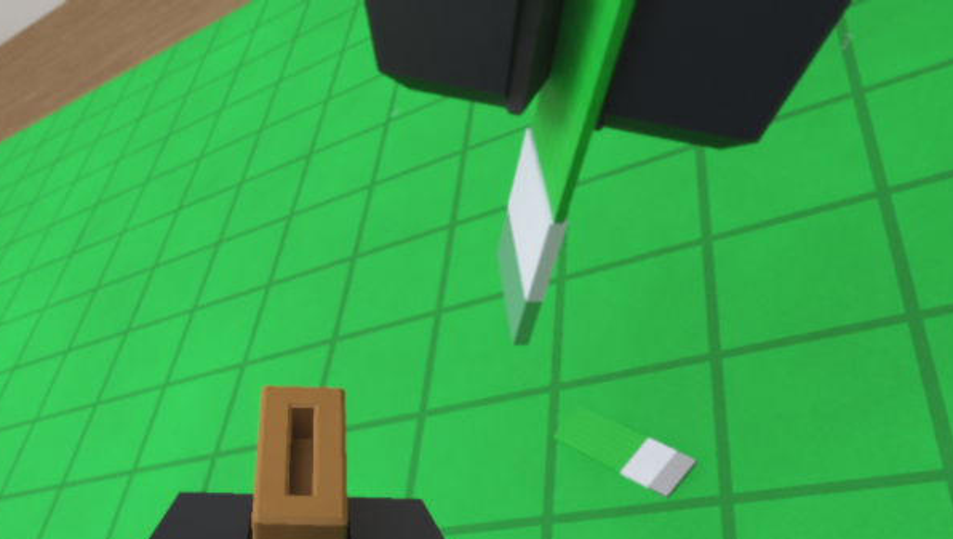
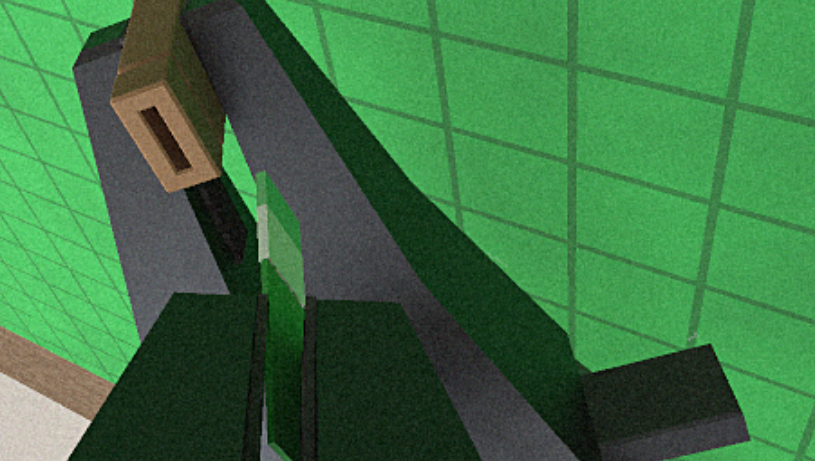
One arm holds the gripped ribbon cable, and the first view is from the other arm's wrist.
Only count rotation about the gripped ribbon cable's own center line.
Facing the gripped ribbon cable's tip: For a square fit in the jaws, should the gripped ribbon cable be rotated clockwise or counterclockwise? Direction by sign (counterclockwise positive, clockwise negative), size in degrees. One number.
24.5
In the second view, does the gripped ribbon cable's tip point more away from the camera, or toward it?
away
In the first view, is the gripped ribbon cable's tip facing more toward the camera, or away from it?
away
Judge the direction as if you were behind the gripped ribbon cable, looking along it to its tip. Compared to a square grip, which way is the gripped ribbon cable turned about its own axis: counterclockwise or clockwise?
counterclockwise
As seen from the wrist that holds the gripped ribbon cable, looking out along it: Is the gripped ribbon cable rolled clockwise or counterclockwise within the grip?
counterclockwise
